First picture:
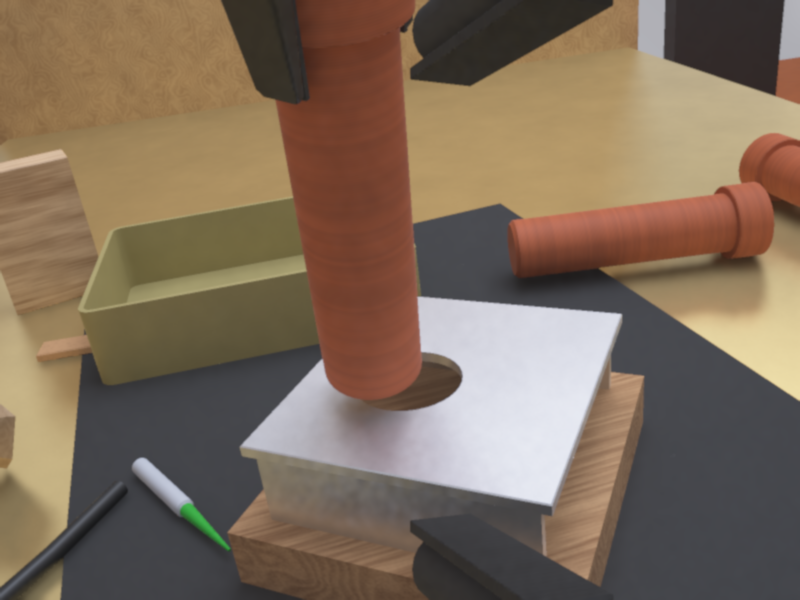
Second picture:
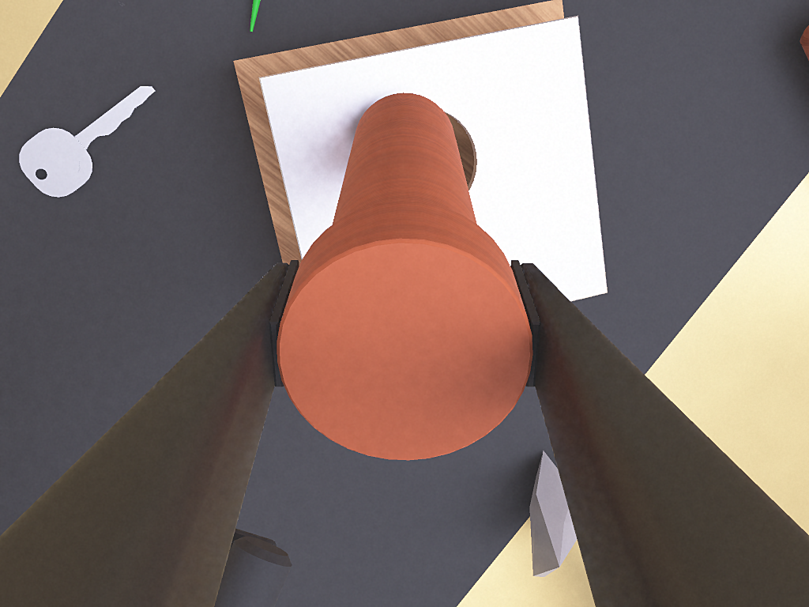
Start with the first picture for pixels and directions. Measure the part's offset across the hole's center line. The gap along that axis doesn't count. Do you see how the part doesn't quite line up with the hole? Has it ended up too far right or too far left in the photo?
It's ended up too far left.
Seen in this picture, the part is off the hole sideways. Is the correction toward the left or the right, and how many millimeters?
Toward the right, 10.8 mm
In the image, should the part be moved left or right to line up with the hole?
Right
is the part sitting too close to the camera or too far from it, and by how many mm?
too close to the camera, 1.3 mm
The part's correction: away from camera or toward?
Away from the camera.
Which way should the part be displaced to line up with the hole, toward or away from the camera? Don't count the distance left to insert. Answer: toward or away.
away
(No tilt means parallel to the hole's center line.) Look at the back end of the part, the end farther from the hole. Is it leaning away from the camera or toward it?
Toward it
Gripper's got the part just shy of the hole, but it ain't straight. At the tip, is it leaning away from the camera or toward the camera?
Away
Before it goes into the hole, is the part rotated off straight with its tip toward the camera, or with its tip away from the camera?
It's rotated with its tip away from the camera.
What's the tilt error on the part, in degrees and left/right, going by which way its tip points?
2° left
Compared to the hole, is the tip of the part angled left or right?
Left.
